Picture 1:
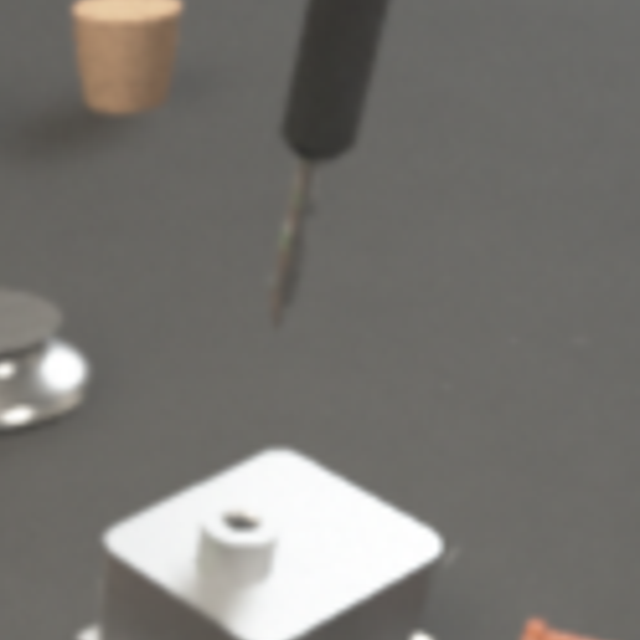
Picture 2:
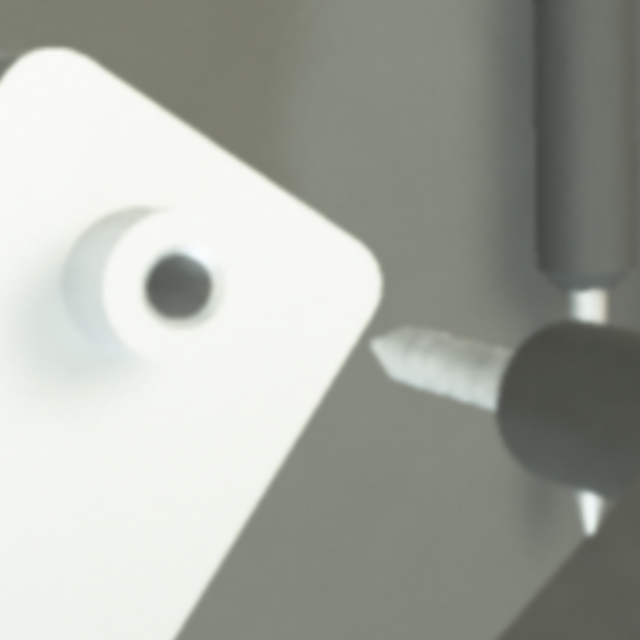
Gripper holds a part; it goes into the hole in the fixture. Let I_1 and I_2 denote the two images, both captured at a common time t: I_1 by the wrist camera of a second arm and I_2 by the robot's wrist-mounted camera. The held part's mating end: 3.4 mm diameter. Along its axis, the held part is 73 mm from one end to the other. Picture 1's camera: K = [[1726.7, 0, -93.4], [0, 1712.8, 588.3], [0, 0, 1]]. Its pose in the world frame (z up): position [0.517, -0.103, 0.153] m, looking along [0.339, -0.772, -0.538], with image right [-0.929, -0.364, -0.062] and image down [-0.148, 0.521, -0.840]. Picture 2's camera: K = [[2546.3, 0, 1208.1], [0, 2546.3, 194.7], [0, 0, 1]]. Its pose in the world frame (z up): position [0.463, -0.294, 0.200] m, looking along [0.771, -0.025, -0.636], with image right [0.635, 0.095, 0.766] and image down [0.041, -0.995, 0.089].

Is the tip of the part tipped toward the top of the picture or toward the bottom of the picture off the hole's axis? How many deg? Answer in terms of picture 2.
Up, 3 degrees
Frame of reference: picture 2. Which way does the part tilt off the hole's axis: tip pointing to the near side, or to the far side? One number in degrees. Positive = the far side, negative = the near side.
2
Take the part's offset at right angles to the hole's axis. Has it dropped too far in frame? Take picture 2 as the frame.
Yes
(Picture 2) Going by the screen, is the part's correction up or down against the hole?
The correction is up on the screen.
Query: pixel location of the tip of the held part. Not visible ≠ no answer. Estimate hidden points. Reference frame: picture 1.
x=275, y=328
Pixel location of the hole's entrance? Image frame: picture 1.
x=241, y=520
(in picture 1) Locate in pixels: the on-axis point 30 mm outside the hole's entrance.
x=271, y=333
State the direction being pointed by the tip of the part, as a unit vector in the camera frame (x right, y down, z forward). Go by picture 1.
[-0.07, 0.81, 0.59]
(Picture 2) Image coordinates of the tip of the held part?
x=374, y=343
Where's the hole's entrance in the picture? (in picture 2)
x=183, y=287
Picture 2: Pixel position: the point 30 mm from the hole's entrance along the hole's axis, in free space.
x=381, y=311
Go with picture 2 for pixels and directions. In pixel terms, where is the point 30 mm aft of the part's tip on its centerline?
x=607, y=410
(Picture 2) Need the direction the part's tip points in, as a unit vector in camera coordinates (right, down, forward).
[-0.66, -0.08, 0.74]
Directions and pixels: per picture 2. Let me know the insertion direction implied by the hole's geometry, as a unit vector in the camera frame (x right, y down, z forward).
[-0.70, -0.03, 0.71]
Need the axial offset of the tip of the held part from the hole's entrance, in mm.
30 mm
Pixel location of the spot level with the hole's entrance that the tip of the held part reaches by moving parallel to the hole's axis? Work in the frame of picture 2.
x=179, y=315
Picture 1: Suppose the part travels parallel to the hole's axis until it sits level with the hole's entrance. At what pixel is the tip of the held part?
x=245, y=512
